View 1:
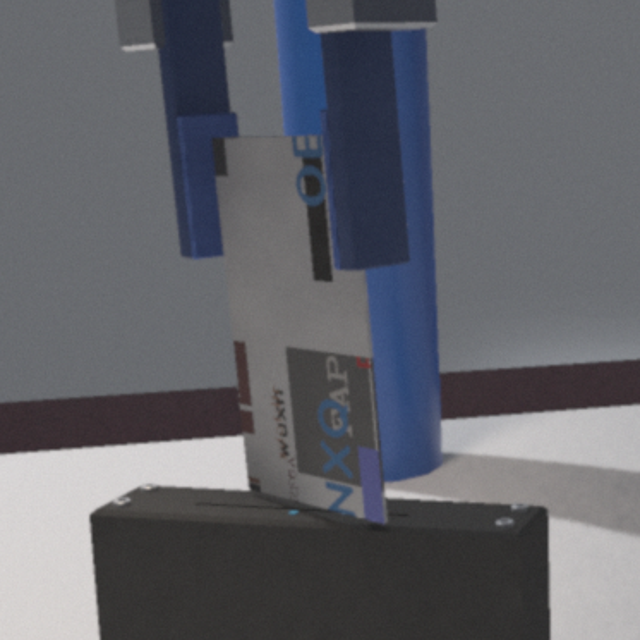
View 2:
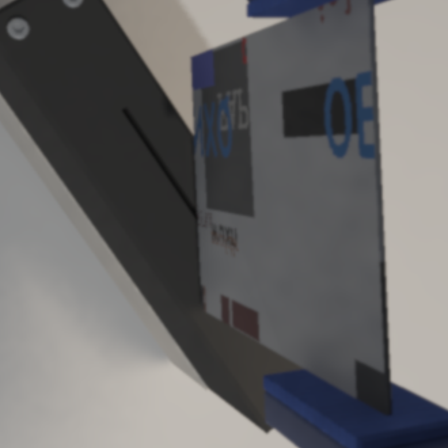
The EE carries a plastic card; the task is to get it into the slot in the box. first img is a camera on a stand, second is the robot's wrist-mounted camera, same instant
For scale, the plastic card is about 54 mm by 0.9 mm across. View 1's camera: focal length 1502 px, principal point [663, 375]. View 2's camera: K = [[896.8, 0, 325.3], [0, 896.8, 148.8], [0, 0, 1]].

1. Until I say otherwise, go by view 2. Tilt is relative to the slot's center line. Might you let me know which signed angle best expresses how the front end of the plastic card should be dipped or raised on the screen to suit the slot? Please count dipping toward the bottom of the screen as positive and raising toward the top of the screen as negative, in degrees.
+2.4°
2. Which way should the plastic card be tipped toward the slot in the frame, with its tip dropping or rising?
dropping
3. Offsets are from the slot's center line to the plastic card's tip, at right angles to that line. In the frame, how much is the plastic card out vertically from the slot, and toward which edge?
6.6 mm, toward the top edge
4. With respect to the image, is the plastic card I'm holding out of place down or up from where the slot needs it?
up
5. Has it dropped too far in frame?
No
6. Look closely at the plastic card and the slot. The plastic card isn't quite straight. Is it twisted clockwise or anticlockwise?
clockwise
